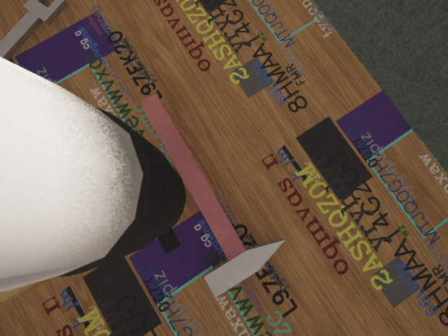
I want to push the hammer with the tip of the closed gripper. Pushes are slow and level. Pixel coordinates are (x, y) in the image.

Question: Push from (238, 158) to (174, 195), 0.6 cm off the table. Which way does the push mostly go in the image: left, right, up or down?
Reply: left

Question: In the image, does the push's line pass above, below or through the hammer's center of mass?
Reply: Above it

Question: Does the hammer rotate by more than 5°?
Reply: Yes.
